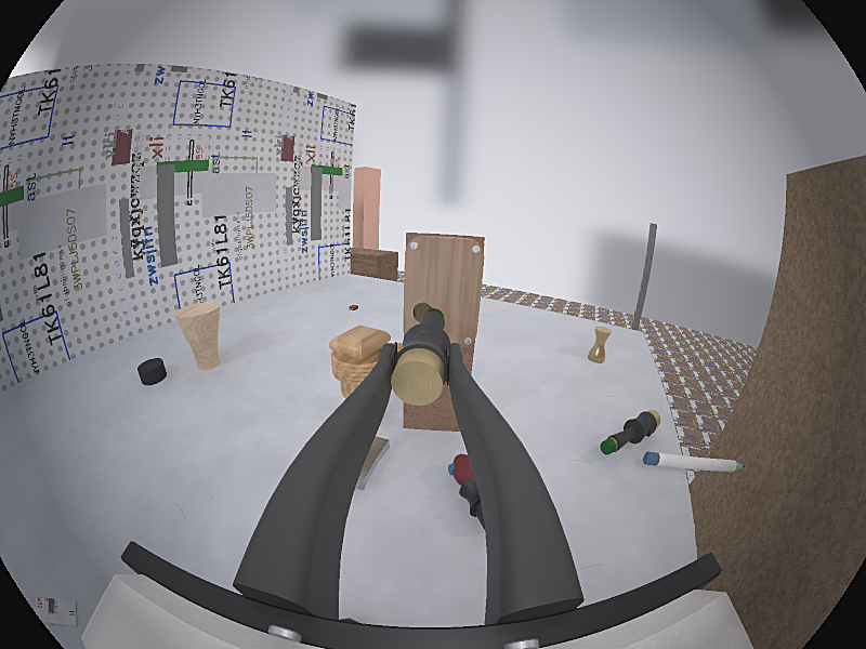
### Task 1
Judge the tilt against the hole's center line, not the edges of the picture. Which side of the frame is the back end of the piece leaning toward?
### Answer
Left
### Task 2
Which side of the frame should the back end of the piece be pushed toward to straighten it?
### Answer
Right
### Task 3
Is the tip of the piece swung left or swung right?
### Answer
It's swung right.
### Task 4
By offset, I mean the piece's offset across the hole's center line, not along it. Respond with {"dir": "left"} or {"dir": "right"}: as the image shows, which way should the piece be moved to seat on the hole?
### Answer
{"dir": "left"}
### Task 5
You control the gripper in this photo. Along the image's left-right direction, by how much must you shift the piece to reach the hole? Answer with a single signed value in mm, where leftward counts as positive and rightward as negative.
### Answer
+6.8 mm
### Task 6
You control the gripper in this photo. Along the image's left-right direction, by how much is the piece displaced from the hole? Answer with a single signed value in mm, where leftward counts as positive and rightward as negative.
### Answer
-6.8 mm
